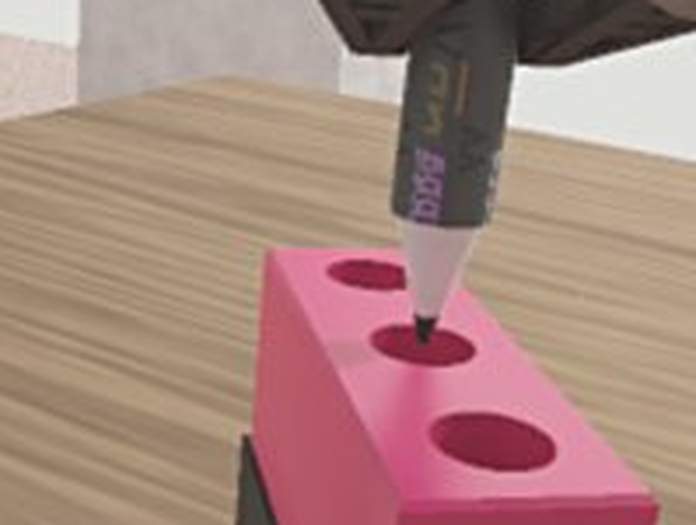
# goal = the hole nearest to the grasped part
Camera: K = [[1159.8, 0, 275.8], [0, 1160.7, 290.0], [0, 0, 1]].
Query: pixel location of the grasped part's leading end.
[422, 343]
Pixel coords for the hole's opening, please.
[422, 344]
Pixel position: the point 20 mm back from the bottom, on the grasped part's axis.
[441, 204]
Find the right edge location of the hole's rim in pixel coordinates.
[477, 351]
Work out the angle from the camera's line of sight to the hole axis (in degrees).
68
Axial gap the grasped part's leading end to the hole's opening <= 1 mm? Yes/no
yes
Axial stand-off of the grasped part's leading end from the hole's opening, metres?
0.0002 m
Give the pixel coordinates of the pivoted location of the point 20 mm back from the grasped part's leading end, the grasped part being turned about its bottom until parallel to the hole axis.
[440, 204]
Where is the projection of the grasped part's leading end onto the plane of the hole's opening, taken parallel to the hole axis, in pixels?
[422, 344]
